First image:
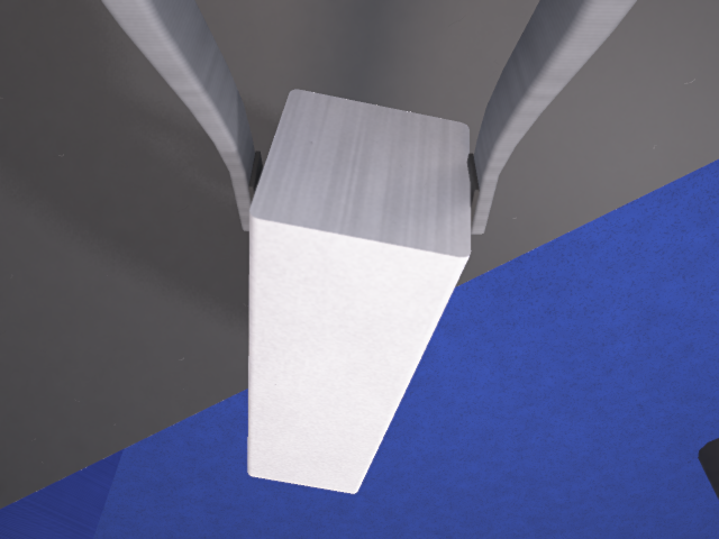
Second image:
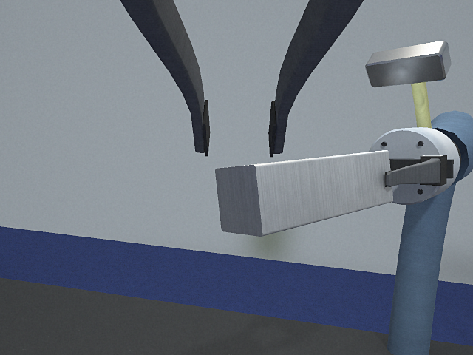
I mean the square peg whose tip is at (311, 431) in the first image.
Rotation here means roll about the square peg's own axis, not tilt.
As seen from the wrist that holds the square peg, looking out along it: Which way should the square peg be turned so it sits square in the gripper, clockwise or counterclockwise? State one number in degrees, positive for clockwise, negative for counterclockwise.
-6
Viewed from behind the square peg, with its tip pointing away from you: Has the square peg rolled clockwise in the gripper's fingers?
yes
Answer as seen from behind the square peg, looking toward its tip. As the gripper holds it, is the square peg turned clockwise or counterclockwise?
clockwise
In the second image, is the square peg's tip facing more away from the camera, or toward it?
toward
